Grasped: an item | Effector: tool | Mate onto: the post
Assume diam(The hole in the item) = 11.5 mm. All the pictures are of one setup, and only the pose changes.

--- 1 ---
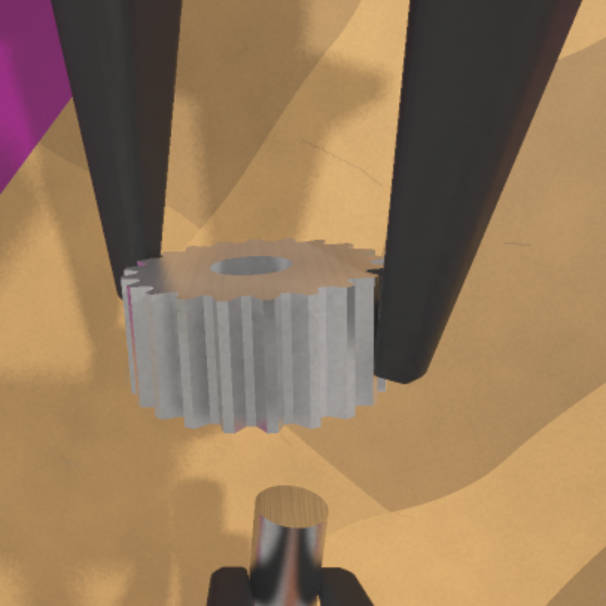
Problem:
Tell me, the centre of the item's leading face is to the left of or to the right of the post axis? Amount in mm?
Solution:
left, 6.9 mm

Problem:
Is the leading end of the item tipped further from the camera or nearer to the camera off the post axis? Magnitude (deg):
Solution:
nearer, 4.1°

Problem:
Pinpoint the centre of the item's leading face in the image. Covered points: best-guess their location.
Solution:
(255, 380)

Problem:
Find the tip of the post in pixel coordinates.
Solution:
(291, 505)

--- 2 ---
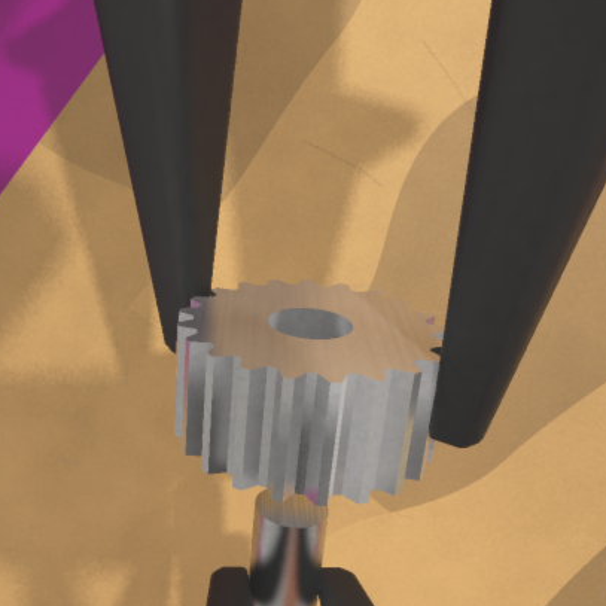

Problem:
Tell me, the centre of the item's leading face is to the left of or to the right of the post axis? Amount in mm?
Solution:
0.0 mm

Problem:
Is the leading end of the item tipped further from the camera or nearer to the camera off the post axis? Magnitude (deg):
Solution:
further, 0.2°

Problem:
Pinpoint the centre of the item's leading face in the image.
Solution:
(298, 432)

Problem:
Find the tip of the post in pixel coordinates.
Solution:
(291, 505)

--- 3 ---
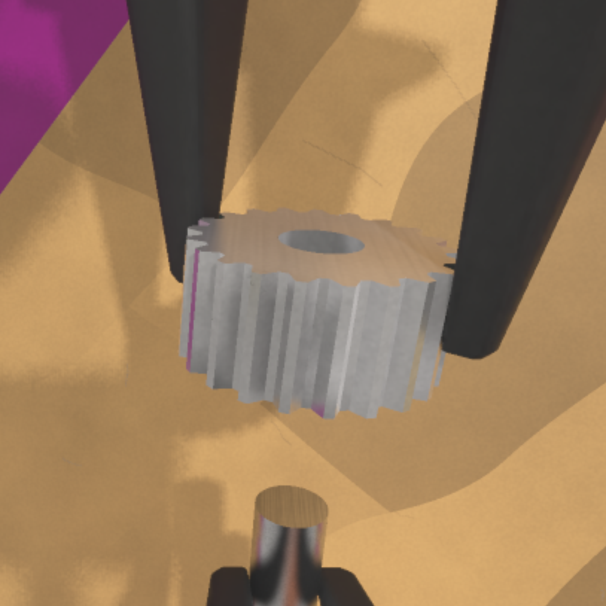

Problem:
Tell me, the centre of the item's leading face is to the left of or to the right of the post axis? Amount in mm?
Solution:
left, 0.3 mm

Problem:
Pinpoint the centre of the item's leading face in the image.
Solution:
(304, 357)

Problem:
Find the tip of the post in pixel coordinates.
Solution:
(291, 505)

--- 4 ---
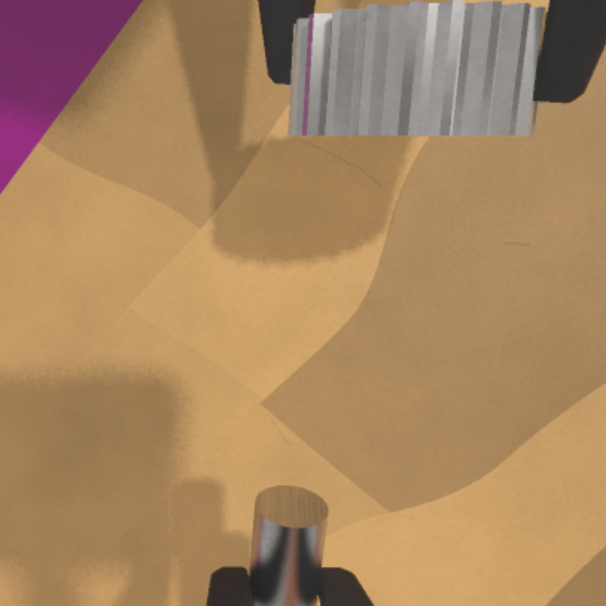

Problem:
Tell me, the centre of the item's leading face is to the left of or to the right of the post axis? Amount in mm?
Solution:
right, 10.1 mm

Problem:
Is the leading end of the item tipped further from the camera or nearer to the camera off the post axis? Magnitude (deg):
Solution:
nearer, 8.4°

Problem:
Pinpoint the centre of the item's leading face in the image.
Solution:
(404, 135)

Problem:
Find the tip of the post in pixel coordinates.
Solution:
(291, 505)

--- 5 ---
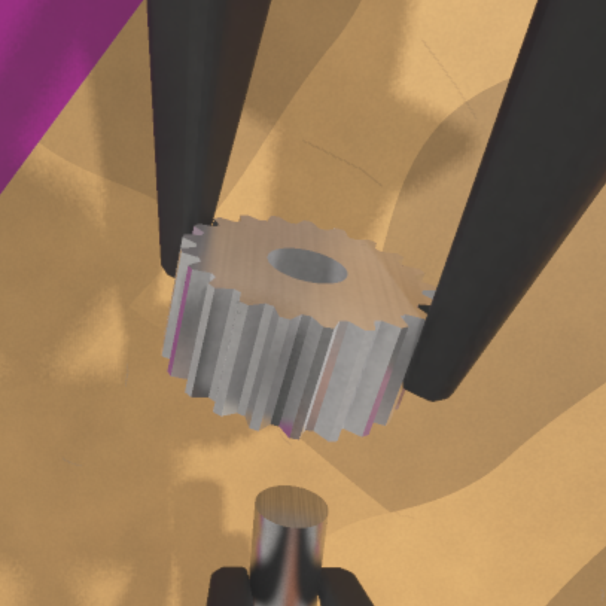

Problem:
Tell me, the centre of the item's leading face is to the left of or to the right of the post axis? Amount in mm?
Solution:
left, 3.8 mm

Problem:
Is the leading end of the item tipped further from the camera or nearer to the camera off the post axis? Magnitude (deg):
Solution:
further, 5.3°

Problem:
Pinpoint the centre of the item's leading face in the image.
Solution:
(278, 366)

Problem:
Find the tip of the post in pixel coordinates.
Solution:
(291, 505)

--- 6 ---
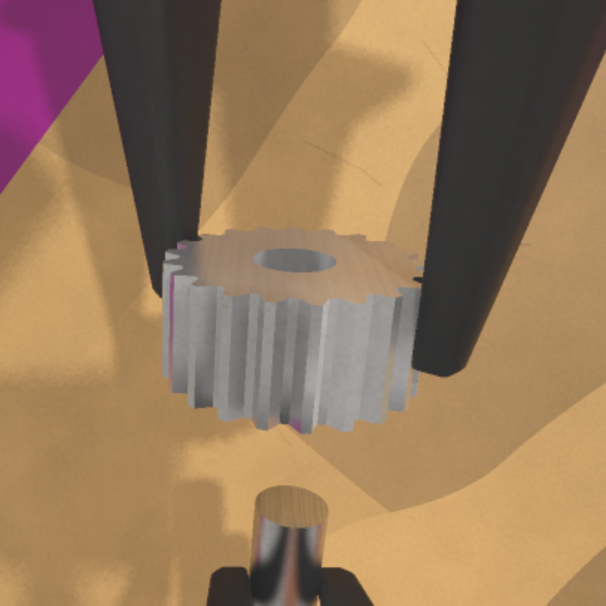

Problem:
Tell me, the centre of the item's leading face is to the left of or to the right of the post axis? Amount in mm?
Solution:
left, 2.7 mm

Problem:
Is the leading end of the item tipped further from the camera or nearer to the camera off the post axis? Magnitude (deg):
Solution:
nearer, 0.4°

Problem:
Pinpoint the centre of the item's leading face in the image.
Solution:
(285, 372)

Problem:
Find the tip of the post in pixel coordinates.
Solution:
(291, 505)

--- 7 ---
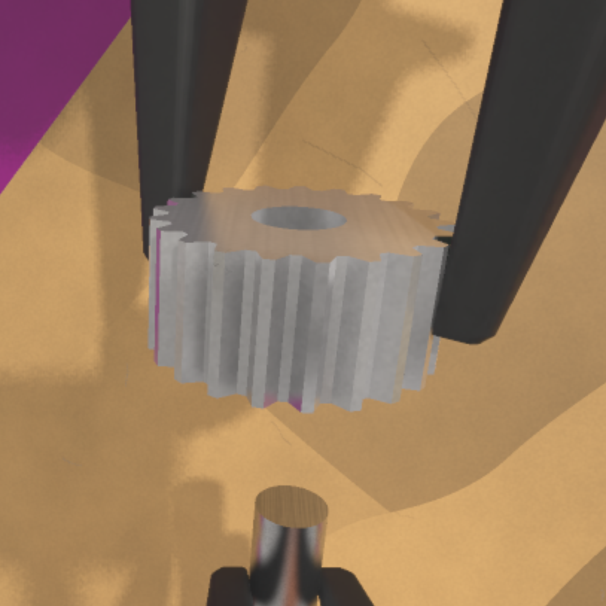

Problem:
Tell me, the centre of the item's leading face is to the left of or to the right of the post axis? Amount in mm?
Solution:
left, 2.7 mm

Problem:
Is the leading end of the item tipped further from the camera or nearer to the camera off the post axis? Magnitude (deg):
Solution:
0.0°

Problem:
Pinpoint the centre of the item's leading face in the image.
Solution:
(286, 346)

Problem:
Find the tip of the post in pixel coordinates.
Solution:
(291, 505)

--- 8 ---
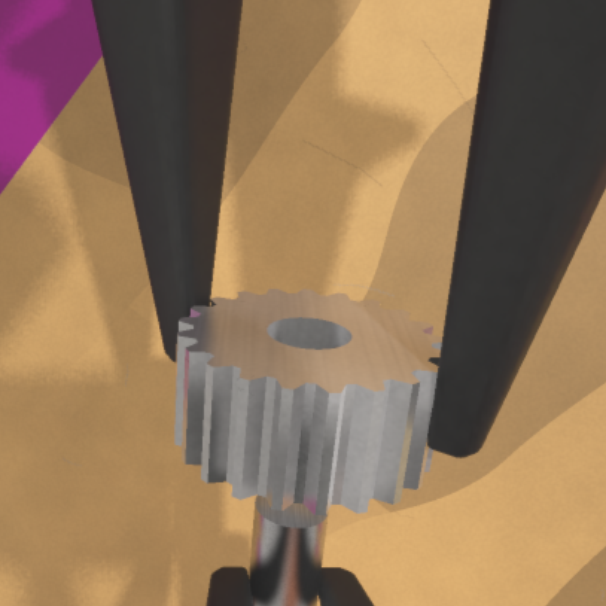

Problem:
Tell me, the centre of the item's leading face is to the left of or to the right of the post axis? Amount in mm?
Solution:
0.0 mm

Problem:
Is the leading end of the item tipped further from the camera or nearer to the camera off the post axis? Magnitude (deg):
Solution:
0.0°

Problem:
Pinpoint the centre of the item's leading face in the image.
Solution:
(298, 440)

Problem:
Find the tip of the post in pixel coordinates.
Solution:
(291, 505)
